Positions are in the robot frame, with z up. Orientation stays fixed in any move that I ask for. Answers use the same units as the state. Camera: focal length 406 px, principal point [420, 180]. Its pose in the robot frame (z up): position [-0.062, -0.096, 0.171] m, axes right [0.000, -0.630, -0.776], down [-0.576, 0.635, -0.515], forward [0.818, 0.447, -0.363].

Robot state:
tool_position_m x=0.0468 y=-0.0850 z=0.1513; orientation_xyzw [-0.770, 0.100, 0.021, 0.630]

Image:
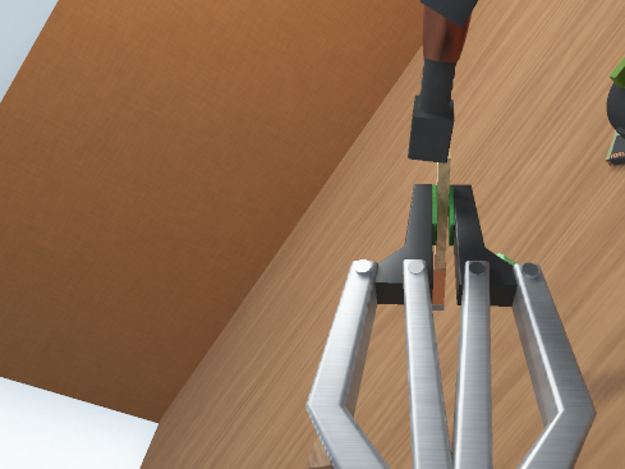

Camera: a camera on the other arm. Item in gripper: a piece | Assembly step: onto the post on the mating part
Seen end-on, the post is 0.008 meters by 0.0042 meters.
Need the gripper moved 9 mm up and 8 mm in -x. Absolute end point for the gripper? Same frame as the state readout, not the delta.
x=0.0388 y=-0.0850 z=0.1603
